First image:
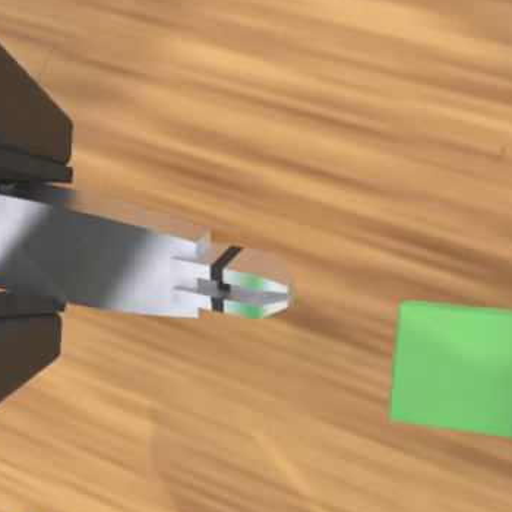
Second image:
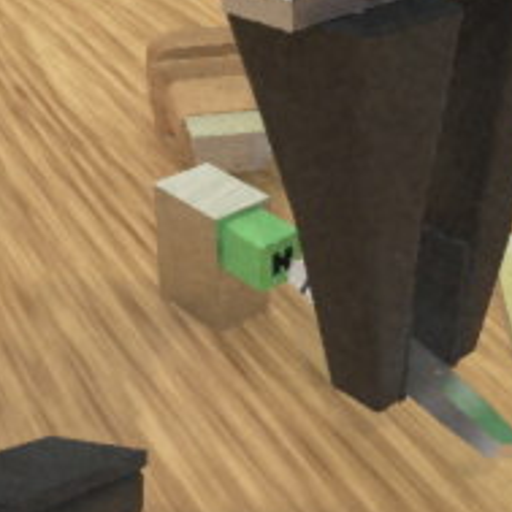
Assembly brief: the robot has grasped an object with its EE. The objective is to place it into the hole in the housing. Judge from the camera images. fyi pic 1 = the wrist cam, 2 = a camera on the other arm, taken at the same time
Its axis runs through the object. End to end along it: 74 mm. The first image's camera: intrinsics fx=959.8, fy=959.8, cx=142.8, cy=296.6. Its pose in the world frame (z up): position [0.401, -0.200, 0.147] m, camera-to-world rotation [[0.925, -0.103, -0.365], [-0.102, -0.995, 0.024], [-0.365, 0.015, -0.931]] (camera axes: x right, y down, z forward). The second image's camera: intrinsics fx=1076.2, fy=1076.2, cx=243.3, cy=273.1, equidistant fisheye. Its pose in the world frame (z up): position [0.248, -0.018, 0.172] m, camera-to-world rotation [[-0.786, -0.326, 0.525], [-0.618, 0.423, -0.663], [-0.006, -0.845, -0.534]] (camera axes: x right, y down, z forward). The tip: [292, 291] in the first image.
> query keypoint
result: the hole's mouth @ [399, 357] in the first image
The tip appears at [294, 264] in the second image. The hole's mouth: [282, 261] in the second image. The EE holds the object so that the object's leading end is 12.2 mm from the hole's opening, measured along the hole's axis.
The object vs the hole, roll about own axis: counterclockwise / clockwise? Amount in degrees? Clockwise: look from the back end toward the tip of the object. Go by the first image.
clockwise, 28°

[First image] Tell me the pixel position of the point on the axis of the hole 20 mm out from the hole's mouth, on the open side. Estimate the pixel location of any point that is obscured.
[241, 339]

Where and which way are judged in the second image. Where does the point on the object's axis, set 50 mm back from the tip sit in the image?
[433, 385]

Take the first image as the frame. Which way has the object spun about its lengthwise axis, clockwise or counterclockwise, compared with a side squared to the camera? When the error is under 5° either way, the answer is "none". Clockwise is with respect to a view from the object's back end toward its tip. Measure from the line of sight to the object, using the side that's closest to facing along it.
clockwise

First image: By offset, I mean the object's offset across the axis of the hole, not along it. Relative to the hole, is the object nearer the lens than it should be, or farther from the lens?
Nearer

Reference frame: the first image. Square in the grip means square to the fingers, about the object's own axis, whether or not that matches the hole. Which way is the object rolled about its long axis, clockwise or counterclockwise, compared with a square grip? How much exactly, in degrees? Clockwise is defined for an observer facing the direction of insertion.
clockwise, 27°

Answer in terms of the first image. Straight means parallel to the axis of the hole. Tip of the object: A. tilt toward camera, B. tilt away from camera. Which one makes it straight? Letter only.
B

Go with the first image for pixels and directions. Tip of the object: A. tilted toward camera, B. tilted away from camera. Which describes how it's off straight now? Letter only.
A

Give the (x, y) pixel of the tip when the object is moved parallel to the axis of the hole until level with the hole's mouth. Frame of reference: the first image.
[396, 301]

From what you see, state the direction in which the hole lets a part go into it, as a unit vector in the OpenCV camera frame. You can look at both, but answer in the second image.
[-0.65, -0.40, 0.64]

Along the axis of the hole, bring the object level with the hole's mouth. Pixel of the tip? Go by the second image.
[261, 245]

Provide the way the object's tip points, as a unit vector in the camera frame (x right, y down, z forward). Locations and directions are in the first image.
[0.87, 0.19, -0.45]

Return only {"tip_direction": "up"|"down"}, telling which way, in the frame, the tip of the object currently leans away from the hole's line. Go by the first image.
{"tip_direction": "down"}

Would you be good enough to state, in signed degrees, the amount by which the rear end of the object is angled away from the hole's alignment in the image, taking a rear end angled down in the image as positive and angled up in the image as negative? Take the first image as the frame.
-6°

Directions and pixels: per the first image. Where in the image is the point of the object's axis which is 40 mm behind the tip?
[19, 236]

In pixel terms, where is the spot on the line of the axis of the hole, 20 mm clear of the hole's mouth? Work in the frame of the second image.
[336, 294]
